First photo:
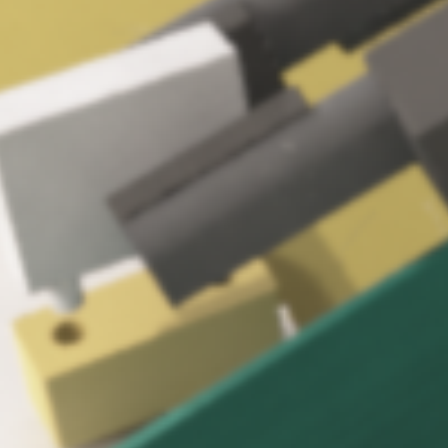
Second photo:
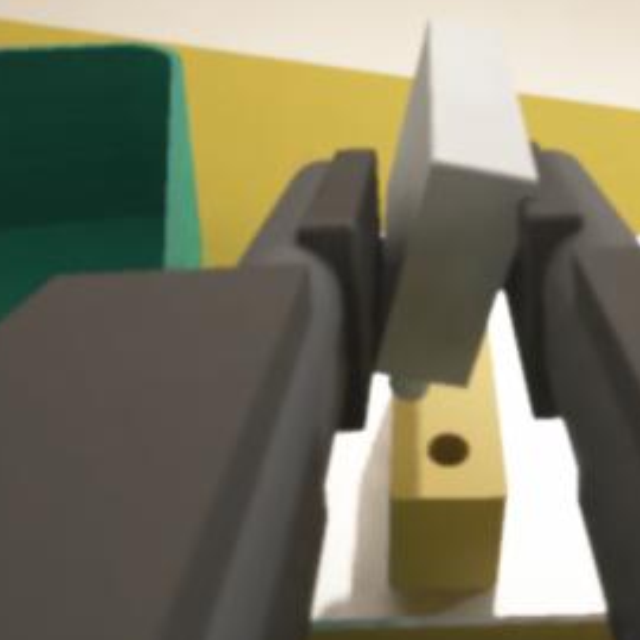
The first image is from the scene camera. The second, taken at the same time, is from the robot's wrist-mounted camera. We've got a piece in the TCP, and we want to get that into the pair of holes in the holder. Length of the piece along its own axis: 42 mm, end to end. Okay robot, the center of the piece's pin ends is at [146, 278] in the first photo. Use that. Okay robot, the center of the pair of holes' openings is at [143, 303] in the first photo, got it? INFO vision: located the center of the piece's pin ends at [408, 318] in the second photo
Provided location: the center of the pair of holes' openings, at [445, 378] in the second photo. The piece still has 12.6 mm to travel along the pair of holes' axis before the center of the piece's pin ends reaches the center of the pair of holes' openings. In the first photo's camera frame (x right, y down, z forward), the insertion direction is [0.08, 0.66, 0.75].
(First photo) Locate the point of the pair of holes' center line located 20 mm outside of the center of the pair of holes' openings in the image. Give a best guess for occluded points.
[128, 226]

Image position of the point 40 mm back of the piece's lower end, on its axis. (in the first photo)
[103, 88]

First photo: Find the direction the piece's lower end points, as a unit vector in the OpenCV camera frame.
[0.14, 0.78, 0.61]

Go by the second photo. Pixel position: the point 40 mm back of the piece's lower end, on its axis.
[470, 99]

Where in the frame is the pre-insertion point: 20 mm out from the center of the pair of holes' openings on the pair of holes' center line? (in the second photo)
[450, 282]

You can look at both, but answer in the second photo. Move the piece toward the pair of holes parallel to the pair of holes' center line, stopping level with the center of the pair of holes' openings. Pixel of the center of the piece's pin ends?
[406, 377]

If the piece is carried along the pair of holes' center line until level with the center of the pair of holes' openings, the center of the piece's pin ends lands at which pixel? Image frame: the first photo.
[155, 326]

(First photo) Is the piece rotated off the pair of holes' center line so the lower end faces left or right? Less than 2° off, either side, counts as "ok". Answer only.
ok

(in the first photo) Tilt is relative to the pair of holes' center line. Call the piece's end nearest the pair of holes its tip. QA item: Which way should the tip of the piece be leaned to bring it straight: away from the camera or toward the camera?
The tip should be leaned 11° away from the camera.

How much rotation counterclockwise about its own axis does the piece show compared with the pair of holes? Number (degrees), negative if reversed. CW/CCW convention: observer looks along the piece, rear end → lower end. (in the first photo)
0

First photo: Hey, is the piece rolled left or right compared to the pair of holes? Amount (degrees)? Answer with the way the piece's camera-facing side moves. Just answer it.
0°

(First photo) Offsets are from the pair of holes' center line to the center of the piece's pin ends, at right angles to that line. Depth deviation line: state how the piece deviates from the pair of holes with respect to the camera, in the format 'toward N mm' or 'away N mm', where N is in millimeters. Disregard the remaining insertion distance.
toward 6.4 mm

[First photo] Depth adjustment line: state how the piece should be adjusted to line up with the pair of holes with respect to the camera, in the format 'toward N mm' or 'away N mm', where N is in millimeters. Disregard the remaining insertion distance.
away 6.4 mm

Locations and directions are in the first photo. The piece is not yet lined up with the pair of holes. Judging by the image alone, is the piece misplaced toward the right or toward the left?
Toward the right

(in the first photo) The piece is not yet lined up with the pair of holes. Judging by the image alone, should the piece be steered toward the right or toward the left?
Toward the left

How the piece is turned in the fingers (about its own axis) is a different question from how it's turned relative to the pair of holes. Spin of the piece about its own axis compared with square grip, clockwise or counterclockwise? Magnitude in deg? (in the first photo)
0°

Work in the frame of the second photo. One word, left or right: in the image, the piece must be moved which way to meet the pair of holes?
right

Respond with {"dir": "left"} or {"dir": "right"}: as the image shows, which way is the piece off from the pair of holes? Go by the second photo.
{"dir": "left"}
